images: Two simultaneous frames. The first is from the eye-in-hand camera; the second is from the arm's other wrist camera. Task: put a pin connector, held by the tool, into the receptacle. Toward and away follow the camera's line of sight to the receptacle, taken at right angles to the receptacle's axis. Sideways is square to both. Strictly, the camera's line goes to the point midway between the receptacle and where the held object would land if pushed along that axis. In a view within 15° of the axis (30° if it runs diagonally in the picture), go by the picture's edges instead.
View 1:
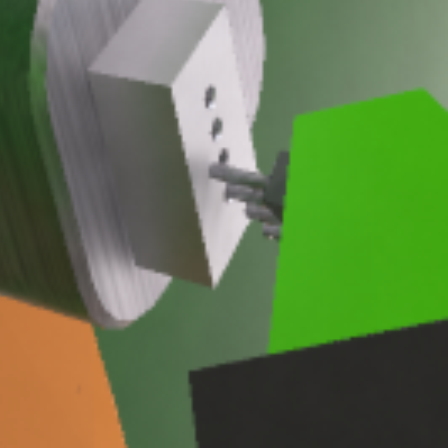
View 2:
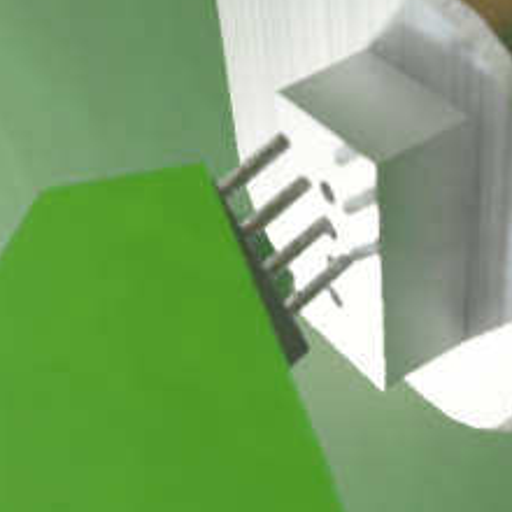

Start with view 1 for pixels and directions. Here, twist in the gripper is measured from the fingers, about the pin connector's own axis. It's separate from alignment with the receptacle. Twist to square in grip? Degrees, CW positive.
+22°

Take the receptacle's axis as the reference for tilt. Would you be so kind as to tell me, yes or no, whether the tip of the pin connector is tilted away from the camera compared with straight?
Yes

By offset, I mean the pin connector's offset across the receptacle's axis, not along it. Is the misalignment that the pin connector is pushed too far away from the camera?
Yes

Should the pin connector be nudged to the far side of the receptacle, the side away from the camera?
No

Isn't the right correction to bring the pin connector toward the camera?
Yes

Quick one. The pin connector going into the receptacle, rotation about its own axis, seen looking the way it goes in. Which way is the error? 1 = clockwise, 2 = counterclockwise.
2

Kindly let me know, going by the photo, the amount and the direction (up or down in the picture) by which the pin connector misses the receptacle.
Down, 4 mm

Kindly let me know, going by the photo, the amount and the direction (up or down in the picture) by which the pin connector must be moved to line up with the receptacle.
Up, 4 mm

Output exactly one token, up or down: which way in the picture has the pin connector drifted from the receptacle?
down
